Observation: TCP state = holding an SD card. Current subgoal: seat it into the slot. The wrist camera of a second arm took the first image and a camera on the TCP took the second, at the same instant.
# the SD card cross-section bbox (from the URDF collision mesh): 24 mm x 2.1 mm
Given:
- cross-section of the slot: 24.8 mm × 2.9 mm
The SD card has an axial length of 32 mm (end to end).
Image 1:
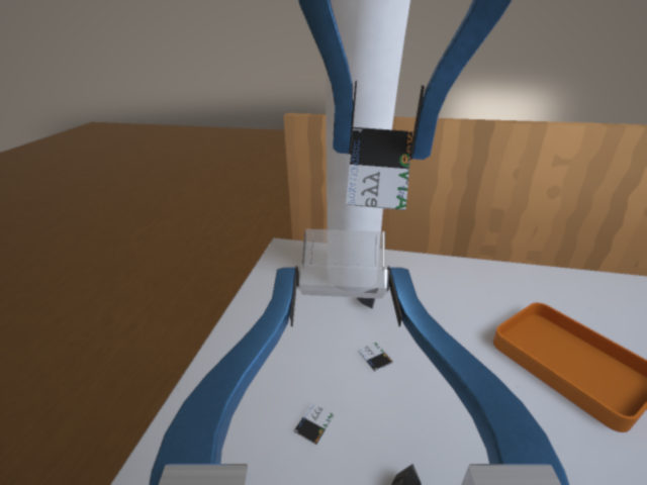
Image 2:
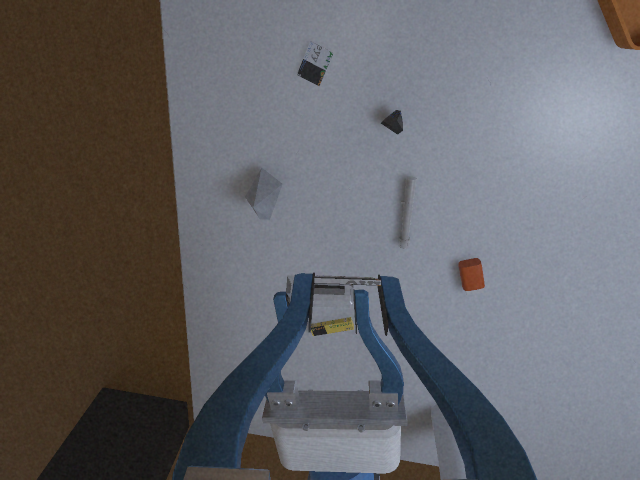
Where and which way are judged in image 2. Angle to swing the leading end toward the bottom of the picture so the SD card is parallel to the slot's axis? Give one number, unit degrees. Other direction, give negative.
18

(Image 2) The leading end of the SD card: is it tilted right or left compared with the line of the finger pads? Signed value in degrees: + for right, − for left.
0
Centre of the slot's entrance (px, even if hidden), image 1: [344, 234]
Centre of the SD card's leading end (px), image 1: [375, 207]
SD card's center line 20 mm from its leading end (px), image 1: [380, 158]
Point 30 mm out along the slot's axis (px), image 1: [347, 168]
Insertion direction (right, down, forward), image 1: [-0.06, 0.94, -0.34]
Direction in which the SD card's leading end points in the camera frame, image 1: [-0.10, 0.99, -0.04]
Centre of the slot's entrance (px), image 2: [318, 285]
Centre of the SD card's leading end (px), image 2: [343, 278]
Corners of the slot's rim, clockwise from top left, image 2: [292, 281], [344, 282], [344, 288], [292, 287]
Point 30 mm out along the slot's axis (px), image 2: [313, 266]
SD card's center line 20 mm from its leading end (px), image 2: [345, 280]
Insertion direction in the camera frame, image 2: [0.07, 0.37, 0.93]
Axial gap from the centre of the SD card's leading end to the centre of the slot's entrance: 12.4 mm
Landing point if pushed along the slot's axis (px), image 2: [343, 285]
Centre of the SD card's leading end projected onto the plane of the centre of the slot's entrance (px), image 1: [375, 235]
